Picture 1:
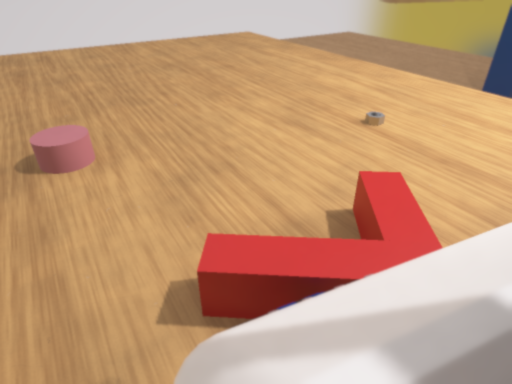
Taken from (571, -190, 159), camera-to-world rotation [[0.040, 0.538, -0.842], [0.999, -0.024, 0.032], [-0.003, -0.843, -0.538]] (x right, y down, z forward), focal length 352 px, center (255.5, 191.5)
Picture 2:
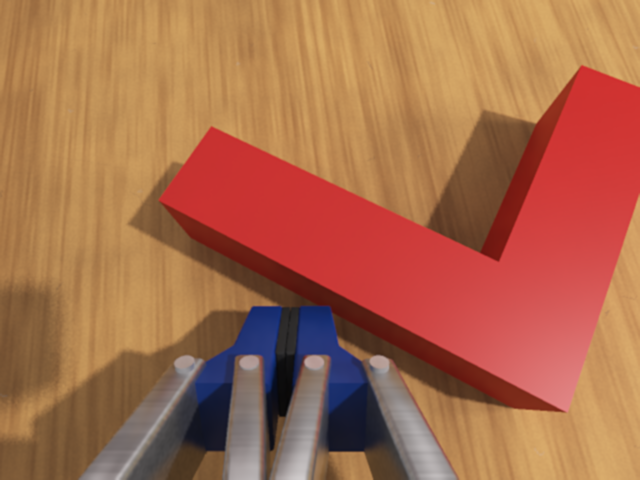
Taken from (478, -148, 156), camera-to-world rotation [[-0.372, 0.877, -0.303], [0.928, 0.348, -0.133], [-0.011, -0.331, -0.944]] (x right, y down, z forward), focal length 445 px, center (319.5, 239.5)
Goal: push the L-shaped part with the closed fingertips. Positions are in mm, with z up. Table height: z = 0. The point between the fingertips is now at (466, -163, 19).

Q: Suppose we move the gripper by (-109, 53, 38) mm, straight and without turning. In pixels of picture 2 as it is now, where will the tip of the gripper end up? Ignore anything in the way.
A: (608, 24)

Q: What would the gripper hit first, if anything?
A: The L-shaped part
